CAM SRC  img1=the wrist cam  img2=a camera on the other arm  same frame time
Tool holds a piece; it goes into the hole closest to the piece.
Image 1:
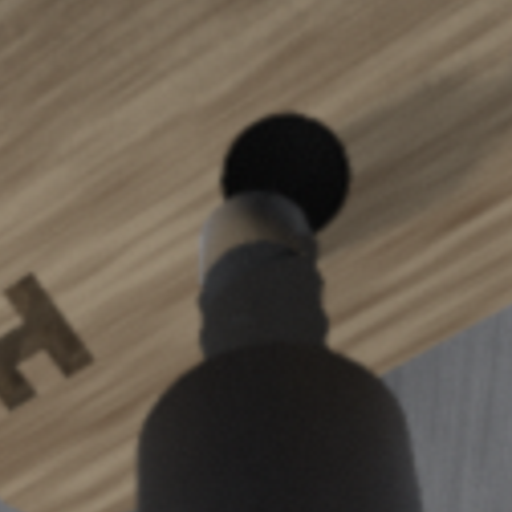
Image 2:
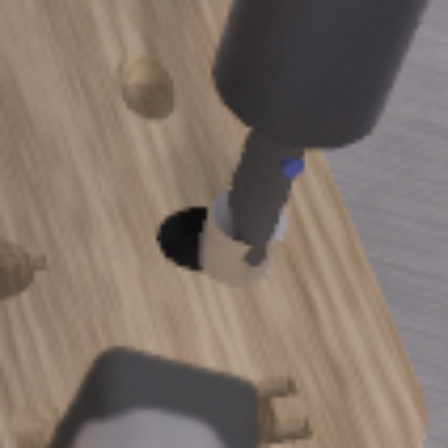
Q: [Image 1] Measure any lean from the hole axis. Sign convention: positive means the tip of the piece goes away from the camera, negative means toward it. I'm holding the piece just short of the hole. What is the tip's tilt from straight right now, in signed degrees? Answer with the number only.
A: -8
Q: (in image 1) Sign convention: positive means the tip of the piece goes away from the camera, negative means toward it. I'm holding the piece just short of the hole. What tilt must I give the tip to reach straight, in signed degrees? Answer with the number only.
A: 8
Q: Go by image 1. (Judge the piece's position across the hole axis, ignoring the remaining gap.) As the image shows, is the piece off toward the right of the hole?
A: No
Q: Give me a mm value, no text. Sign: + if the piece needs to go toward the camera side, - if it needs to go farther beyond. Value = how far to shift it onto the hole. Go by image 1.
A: 5.3
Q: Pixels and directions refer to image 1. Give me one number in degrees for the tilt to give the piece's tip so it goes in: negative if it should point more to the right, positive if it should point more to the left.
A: -3°
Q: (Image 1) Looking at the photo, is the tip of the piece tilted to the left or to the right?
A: To the left.
